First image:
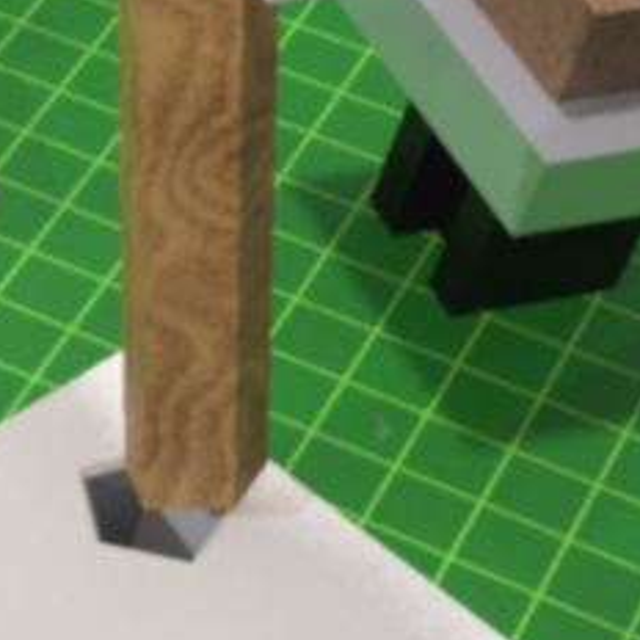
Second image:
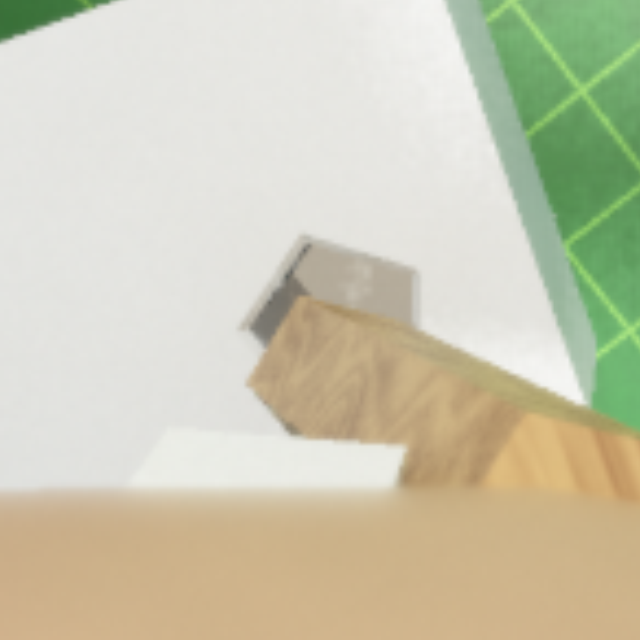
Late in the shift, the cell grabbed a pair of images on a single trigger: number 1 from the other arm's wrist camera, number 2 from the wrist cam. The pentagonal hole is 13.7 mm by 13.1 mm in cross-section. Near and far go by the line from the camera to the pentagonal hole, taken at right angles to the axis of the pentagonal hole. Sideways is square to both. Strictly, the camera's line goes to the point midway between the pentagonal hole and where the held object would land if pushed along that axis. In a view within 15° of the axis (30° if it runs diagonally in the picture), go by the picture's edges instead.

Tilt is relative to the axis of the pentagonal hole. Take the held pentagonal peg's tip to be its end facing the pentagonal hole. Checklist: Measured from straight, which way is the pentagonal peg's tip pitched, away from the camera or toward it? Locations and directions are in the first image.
The tip is pitched 9° toward the camera.
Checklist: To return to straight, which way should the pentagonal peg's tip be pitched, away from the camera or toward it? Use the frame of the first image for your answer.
The tip should be pitched 9° away from the camera.
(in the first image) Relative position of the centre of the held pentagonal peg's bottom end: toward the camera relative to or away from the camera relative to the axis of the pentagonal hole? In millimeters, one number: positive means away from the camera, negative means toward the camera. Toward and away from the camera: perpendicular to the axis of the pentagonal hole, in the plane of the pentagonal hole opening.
1.9
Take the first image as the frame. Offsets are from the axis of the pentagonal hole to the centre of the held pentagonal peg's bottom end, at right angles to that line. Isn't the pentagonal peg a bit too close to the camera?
No
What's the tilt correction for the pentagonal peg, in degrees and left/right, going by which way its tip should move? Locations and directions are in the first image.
17° left
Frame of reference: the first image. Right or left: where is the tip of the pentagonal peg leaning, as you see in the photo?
right
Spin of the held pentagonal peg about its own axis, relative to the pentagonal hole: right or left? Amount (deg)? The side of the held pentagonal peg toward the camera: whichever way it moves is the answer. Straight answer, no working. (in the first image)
Right, 1 deg
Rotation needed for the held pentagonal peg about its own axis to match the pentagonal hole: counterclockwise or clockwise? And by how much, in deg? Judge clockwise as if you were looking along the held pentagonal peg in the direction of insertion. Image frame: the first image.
Clockwise, 1 deg
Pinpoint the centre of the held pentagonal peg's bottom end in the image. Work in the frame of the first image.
[193, 476]
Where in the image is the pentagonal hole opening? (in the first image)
[156, 504]
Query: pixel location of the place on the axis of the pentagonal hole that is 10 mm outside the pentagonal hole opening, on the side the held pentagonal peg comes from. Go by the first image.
[184, 427]
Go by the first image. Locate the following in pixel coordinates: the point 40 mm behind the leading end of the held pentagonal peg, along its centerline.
[195, 69]
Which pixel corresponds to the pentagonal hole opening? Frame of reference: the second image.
[338, 330]
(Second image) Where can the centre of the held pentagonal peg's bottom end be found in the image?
[332, 376]
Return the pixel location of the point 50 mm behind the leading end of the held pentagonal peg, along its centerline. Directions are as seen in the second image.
[485, 480]
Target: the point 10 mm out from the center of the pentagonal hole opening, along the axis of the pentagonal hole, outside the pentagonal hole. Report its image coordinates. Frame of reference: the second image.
[320, 360]
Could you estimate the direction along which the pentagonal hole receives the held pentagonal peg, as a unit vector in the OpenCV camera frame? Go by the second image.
[0.04, -0.35, 0.93]
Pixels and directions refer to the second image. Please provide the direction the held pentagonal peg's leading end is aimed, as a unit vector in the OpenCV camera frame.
[-0.26, -0.23, 0.94]
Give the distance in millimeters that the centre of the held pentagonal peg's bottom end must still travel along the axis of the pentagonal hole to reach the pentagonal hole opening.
3.0 mm
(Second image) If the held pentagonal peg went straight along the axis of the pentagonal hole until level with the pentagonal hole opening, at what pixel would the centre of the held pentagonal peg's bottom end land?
[337, 367]
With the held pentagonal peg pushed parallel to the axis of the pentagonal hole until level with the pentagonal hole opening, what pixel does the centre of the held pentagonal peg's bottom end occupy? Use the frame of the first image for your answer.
[185, 498]
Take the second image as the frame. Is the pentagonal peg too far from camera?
Yes
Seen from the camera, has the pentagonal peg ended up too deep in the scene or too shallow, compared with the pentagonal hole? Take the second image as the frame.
Too deep
